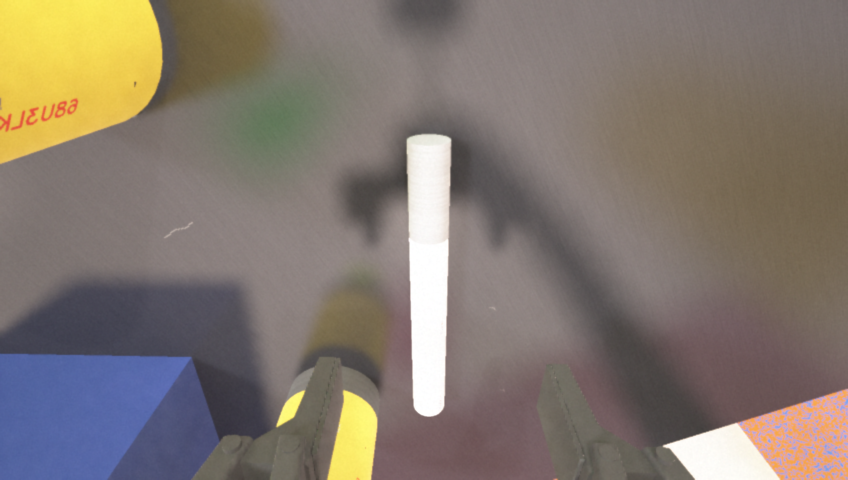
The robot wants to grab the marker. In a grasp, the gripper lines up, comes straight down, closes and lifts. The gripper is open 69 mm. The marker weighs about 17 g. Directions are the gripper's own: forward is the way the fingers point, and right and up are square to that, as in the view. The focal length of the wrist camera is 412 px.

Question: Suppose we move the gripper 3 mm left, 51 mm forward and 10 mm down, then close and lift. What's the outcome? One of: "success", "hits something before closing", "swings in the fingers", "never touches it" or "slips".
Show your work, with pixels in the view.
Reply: Open fingertips: (356, 311) and (503, 315)
Their height above the table: 6 mm
Way in: clear.
The fingers overlap it by 10 mm from their tips.
Width at the pads: 16 mm
Once gripped, the pads press on it head-on.
Weight: about 17 g
Center of mass: (428, 294), 13 mm horizontally from the middle of where it's gripped
The pads can hold that.
Answer: success
